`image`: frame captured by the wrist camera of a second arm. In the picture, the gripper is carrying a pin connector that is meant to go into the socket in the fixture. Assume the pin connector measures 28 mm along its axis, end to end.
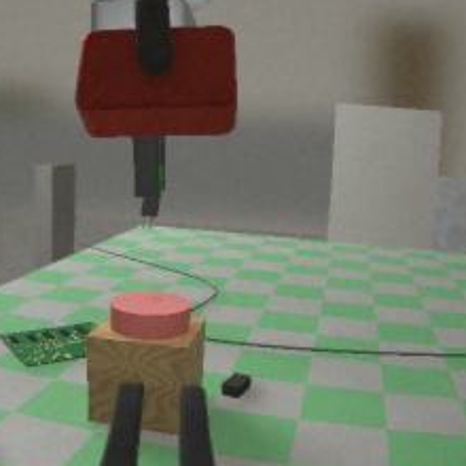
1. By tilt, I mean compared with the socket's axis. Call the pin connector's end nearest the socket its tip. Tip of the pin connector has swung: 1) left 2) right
1

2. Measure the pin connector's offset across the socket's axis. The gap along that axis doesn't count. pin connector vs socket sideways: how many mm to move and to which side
7 mm, right
